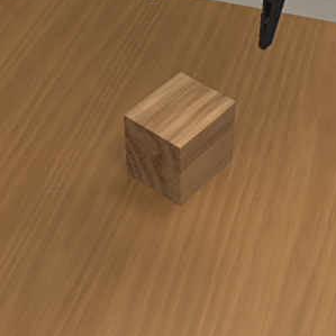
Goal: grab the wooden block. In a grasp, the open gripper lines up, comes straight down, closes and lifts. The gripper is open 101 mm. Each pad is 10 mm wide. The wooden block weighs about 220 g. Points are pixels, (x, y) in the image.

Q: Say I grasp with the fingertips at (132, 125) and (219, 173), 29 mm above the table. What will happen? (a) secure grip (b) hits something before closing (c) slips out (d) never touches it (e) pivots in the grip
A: a
